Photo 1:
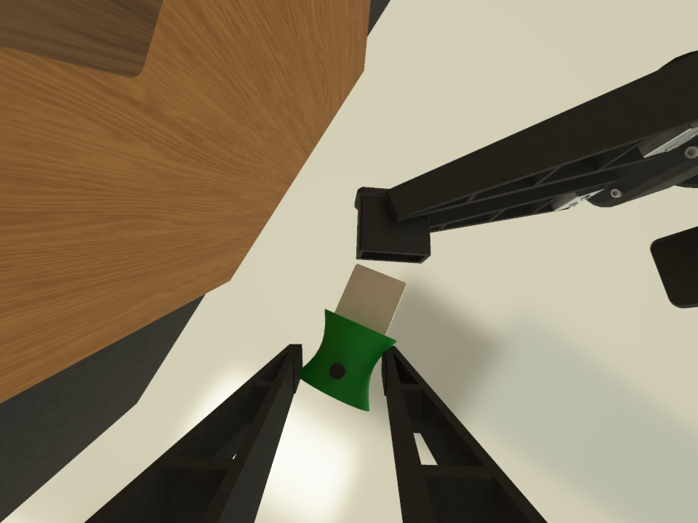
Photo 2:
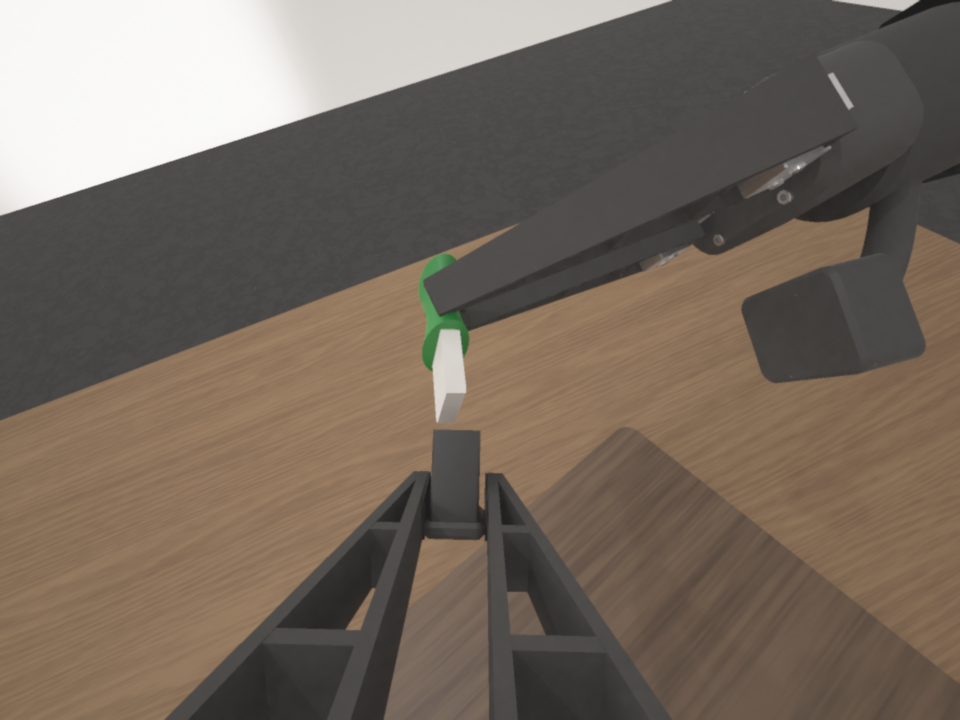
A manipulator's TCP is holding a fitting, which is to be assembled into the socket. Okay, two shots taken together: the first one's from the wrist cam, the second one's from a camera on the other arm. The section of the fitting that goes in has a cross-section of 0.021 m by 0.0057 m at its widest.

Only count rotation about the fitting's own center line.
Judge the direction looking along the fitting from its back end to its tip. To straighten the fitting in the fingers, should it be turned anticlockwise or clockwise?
Clockwise
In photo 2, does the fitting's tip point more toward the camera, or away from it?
Toward
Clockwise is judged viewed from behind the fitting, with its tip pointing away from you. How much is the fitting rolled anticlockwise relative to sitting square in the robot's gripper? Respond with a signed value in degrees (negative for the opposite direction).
8
